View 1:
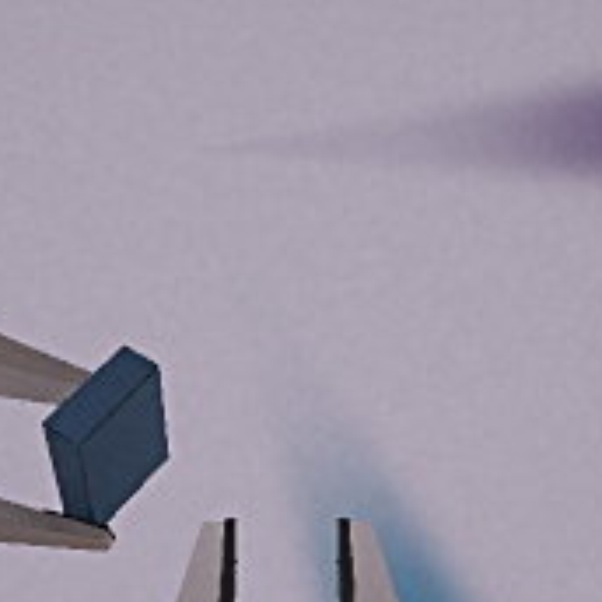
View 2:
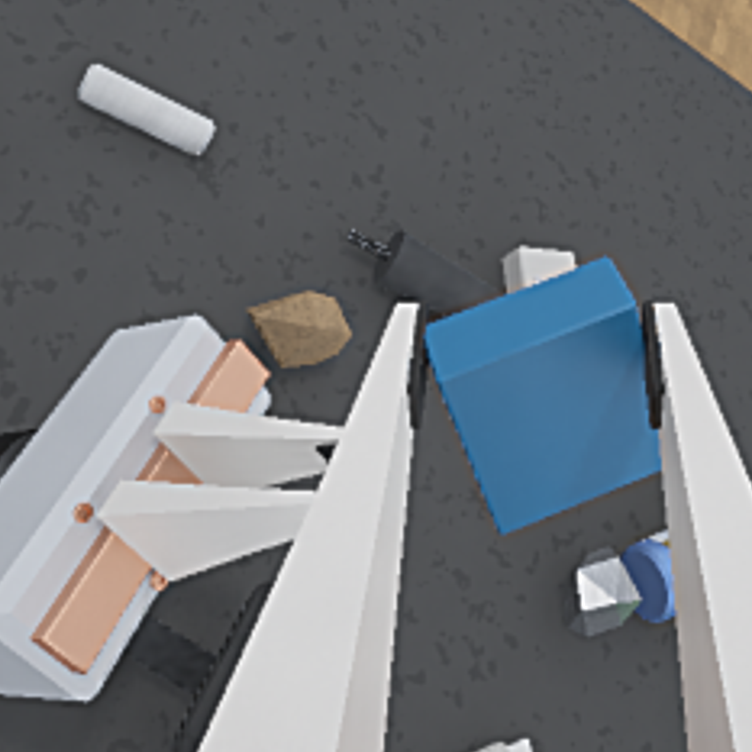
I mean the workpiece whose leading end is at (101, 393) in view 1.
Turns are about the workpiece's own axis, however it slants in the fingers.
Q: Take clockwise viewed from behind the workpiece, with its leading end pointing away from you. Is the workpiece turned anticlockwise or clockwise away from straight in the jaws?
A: anticlockwise
